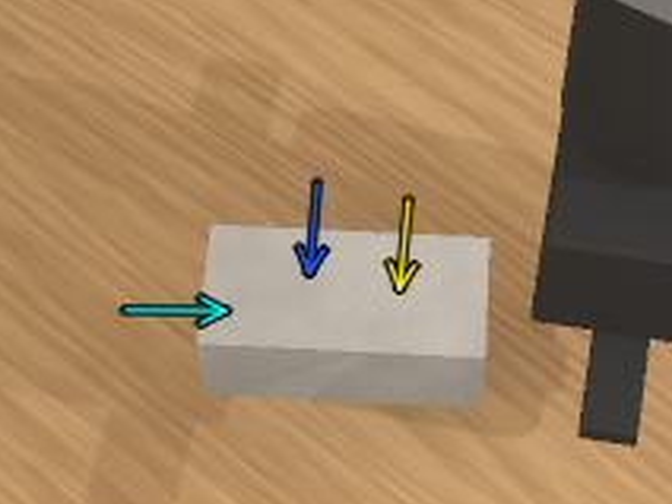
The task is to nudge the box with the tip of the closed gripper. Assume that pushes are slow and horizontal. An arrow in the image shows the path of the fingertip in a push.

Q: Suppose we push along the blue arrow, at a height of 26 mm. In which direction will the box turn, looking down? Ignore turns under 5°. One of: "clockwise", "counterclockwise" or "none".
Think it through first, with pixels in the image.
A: The push goes from [317, 181] to [309, 273].
In the image, it goes mostly down.
The center of mass is at [346, 317]. Projected to the push's height, it's at [345, 298].
The push's line passes left of the center of mass.
Pushing down, left of the center of mass, turns it counterclockwise.
Answer: counterclockwise
